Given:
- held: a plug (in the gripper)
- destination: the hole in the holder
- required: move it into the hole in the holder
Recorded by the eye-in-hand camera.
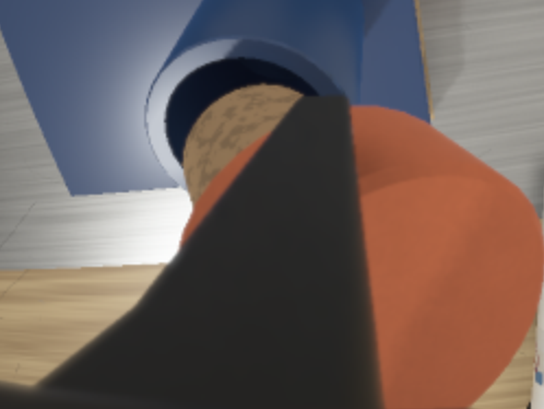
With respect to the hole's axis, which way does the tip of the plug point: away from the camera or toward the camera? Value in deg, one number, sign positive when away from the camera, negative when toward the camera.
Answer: 17

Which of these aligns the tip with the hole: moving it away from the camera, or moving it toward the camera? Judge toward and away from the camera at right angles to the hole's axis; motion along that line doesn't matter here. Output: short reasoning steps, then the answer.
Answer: Tip at [258, 158], hole at [248, 135]
Gap along the axis ≈ 6.4 mm
Pushed straight in, it lands at [264, 133]
Its miss has a component of 6.8 px toward the camera
Scale that way ≈ 5.38 px/mm
Offset = 6.8 / 5.38 = 1.3 mm
Final answer: away

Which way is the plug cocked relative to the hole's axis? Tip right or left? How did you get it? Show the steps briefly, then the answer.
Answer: Tip at [258, 158]
30 mm back along its center line: [344, 270]
If it were straight, that would be at [219, 316]
The difference has a component of 108.0 px right
At about 9.27 px/mm, that's 108.0 / 9.27 = 11.7 mm
Its back end leans asin(11.7 / 30) = 23° that way, so its tip points left
Final answer: left

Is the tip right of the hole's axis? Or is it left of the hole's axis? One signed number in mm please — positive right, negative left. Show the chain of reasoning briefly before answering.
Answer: Tip at [258, 158], hole at [248, 135]
Gap along the axis ≈ 6.4 mm
Pushed straight in, it lands at [264, 133]
Its miss has a component of 15.0 px right
Scale that way ≈ 6.57 px/mm
Offset = 15.0 / 6.57 = 2.3 mm
Final answer: 2.3

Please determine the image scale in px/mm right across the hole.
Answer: 6.5

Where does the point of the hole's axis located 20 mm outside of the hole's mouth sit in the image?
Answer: [223, 221]

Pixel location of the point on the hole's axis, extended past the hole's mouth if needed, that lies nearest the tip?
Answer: [241, 160]
